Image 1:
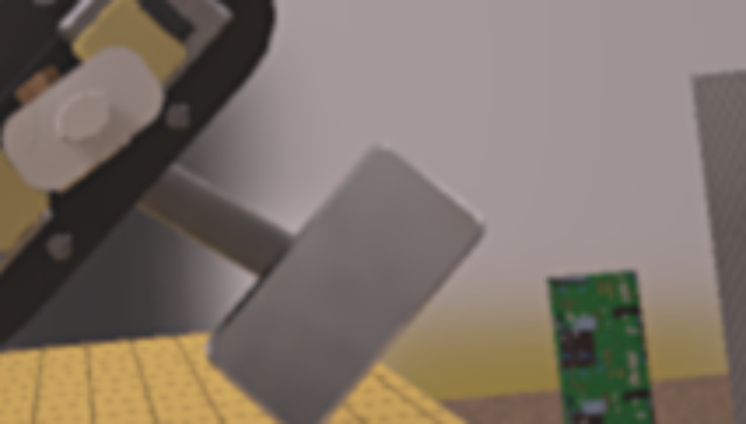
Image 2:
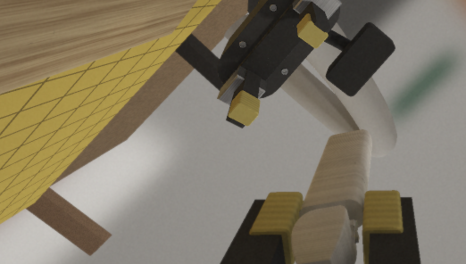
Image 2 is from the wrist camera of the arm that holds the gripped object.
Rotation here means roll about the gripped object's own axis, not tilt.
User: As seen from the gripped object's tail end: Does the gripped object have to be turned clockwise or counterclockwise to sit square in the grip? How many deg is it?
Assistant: 11° clockwise
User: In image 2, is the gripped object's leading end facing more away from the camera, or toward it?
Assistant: away
